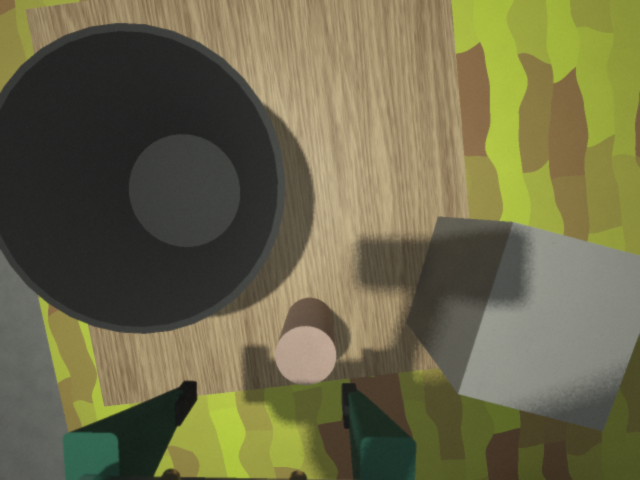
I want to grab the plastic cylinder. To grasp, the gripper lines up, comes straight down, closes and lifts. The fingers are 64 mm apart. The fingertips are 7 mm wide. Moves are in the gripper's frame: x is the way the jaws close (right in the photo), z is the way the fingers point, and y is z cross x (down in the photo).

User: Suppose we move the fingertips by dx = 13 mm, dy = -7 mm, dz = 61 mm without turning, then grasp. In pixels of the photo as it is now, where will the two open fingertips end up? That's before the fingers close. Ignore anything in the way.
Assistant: (254, 326) and (356, 327)

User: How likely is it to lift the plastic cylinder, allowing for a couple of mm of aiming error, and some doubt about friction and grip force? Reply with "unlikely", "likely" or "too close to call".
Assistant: likely
